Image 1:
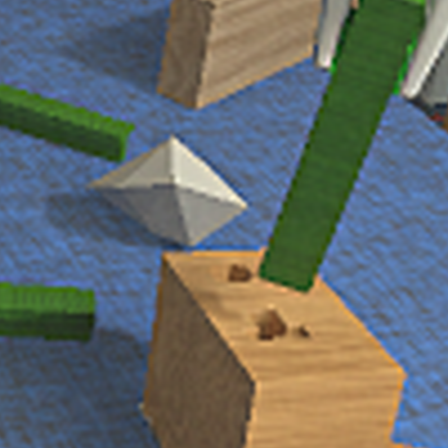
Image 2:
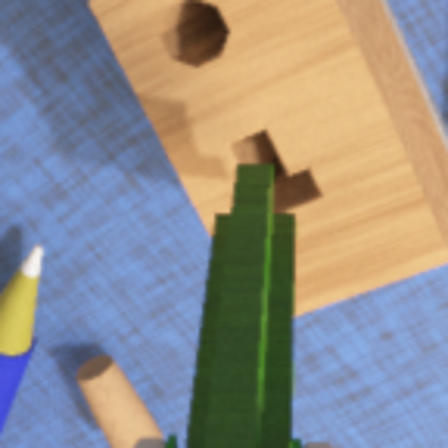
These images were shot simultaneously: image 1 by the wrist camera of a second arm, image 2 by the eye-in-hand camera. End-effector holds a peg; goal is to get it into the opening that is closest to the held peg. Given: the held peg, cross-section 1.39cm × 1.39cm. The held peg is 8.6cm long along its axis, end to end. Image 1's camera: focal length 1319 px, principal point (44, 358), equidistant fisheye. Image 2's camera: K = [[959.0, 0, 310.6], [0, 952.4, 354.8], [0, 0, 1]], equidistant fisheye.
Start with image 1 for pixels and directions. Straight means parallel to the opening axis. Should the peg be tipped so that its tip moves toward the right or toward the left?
Its tip should move toward the right.
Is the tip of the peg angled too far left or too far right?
Too far left
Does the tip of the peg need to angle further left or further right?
Further right
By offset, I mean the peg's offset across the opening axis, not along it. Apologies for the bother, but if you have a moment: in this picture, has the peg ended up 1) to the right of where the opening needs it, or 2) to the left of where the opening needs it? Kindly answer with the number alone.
1
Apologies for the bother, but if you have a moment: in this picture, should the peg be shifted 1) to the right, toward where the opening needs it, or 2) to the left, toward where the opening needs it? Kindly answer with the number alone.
2
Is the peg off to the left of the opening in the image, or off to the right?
It's off to the right.
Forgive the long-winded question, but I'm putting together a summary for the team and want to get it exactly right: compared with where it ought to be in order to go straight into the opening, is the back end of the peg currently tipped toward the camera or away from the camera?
Toward
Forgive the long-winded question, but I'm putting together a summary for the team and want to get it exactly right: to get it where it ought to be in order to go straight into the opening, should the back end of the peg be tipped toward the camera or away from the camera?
Away
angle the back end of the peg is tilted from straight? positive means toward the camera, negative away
+14°
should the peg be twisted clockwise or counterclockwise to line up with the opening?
counterclockwise
